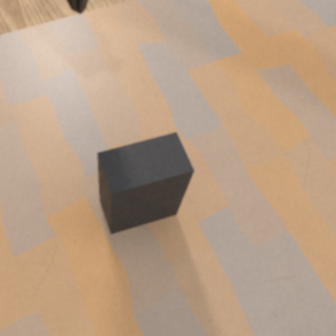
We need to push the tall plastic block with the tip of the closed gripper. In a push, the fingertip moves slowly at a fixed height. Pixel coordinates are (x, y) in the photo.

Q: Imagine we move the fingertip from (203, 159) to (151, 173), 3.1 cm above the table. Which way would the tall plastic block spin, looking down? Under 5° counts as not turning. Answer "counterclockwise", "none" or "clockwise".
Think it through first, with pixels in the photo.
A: In the photo, it goes mostly left.
The center of mass is at (141, 187).
The push's line passes above the center of mass.
Pushing left, above the center of mass, turns it counterclockwise.
Answer: counterclockwise
